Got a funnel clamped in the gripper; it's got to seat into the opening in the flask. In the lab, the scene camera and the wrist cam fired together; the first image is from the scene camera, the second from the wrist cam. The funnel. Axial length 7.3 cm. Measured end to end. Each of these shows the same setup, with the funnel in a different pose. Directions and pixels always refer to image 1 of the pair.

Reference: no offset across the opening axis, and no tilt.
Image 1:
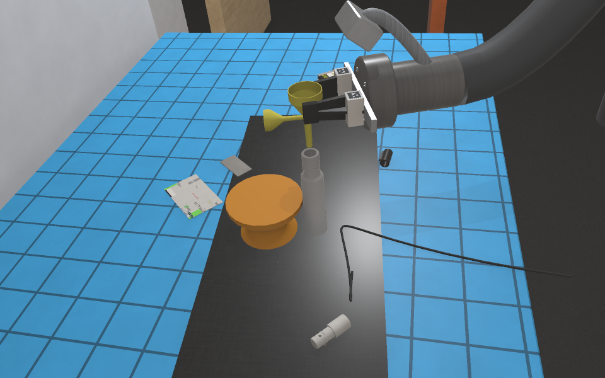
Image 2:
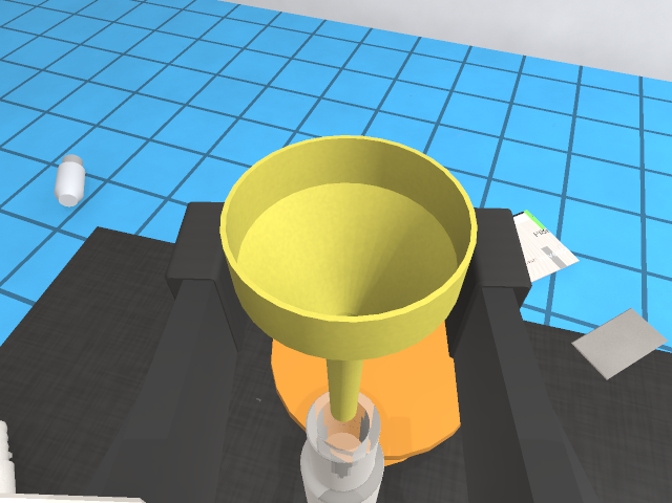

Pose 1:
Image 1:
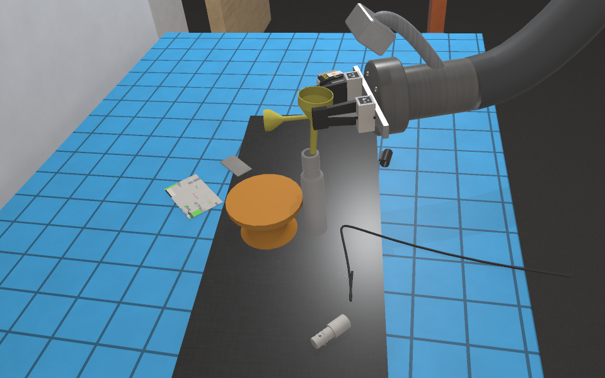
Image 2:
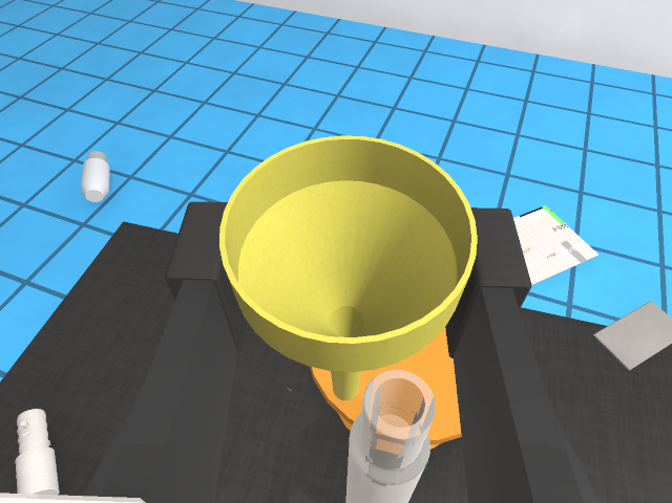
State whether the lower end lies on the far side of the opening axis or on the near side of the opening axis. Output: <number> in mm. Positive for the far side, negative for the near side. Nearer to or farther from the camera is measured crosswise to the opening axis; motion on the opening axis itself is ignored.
-15.4
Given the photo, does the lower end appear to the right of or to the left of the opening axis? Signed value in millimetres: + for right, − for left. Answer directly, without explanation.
3.3
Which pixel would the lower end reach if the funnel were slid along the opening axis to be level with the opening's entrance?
(313, 160)
